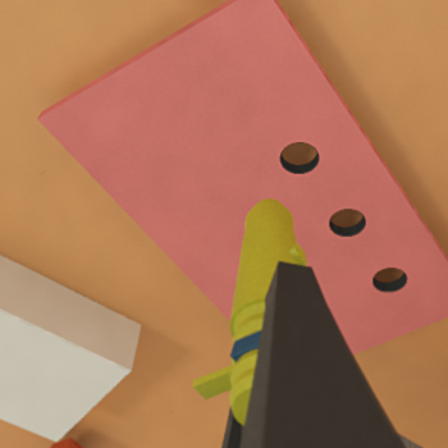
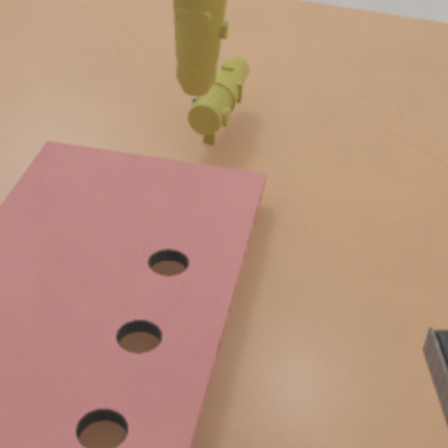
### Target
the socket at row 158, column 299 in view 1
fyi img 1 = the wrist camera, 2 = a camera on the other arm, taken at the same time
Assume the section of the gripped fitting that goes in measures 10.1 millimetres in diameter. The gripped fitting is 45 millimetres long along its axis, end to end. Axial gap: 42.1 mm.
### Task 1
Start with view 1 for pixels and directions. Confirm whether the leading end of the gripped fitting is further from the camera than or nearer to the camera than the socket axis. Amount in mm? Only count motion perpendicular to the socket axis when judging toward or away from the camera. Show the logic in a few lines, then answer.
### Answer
View 1: tip at [269, 210], socket at [299, 158]
View 2: tip at [195, 90], socket at [168, 262]
Let g be the gap along the axis, d the offset away from view 1's camera, and s the offset to the right in view 1
s ≈ -7.8 mm
In view 1 it looks 10.7 mm out along the axis: 0.6 g + 0.8 d + 0.03 s = 10.7
In view 2 it looks 43.7 mm out along the axis: 0.76 g - 0.47 d - 0.45 s = 43.7
Solving: g = 41.9 mm, d = -17.8 mm
Final answer: nearer, 17.8 mm
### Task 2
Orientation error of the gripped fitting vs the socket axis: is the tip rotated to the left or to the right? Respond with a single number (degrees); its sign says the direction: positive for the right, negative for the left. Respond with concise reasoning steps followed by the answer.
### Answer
Tip at [269, 210]
20 mm back along its center line: [269, 282]
If it were straight, that would be at [269, 283]
The difference has a component of 0.4 px to the right
At about 5.38 px/mm, that's 0.4 / 5.38 = 0.1 mm
Its back end leans asin(0.1 / 20) = 0° that way
Final answer: 0
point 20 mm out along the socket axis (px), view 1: [302, 204]
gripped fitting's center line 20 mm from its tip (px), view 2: [199, 12]
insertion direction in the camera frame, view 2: [-0.02, 0.74, 0.67]
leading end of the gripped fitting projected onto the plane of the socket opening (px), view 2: [191, 221]
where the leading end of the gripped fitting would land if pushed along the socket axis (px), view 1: [269, 107]
